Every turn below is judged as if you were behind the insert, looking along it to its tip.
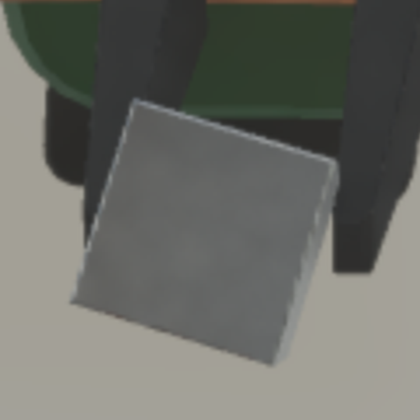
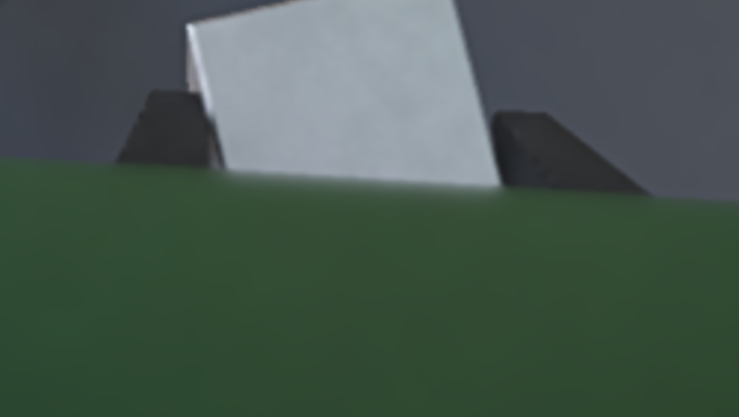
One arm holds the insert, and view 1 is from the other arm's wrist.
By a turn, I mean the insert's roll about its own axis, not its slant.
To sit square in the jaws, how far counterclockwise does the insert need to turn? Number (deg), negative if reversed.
-16
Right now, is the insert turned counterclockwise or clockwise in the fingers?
Counterclockwise
